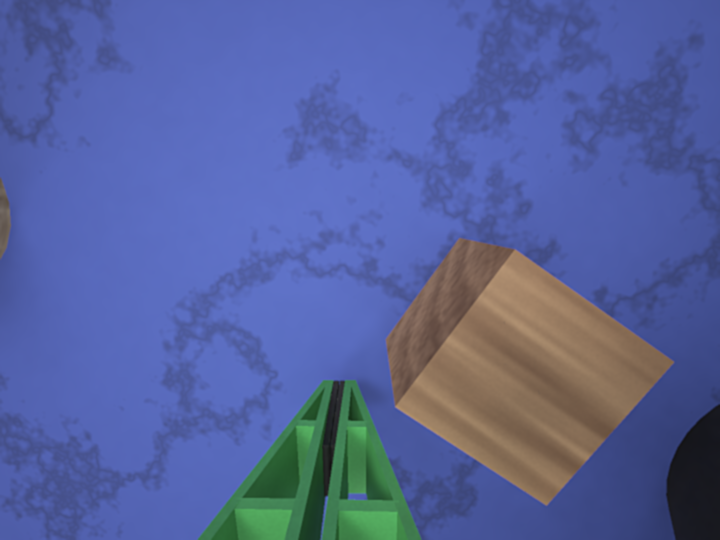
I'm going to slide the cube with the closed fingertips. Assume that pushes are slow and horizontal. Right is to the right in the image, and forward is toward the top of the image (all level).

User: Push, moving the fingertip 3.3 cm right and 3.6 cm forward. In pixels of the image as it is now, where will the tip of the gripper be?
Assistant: (437, 302)

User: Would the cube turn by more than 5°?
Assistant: Yes

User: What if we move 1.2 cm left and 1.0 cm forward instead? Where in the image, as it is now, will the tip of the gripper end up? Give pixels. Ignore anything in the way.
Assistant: (305, 373)

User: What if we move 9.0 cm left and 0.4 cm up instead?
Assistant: (77, 403)
